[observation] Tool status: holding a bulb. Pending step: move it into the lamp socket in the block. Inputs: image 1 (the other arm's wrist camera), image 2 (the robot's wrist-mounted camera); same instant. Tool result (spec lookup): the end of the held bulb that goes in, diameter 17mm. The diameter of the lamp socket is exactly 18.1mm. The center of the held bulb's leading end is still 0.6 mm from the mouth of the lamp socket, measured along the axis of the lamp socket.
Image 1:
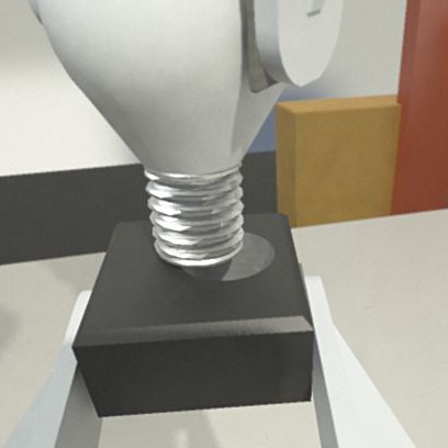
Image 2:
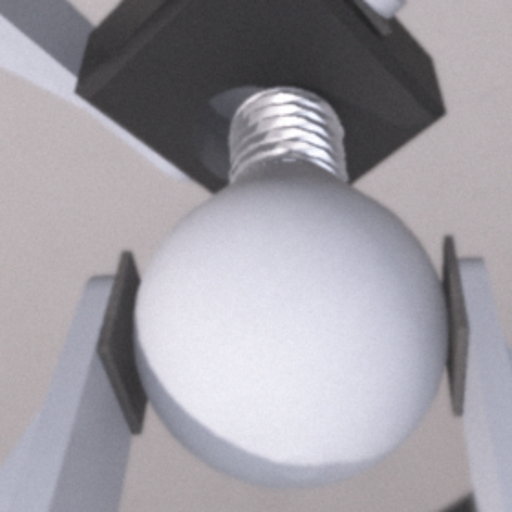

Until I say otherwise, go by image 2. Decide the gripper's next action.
Swing the bulb's back end 3° towards the camera, pivoting on its leading end. Shift the bulb 5 mm left and 2 mm away from the camera. Then slide it straight in.
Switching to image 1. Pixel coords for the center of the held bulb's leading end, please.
(200,247)
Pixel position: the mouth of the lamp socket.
(226,254)
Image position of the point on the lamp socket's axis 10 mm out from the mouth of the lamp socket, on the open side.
(221,204)
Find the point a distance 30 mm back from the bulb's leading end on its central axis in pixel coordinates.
(184,72)
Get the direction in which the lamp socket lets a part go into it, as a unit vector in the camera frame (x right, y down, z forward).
[0.03, 0.77, 0.63]
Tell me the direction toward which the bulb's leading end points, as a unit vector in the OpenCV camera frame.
[-0.01, 0.80, 0.60]
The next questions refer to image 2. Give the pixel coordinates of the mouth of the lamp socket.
(254,140)
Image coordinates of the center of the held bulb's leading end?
(286,131)
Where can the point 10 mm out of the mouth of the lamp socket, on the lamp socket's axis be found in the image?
(254,181)
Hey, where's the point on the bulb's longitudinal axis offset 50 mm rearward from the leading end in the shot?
(298,409)
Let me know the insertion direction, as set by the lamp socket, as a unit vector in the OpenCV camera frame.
[-0.12, -0.76, 0.64]
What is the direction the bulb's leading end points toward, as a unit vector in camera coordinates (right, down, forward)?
[-0.11, -0.79, 0.60]
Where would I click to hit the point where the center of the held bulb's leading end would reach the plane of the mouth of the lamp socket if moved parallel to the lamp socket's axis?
(286,129)
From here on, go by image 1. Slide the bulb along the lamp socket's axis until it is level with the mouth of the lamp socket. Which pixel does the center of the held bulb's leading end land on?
(200,250)
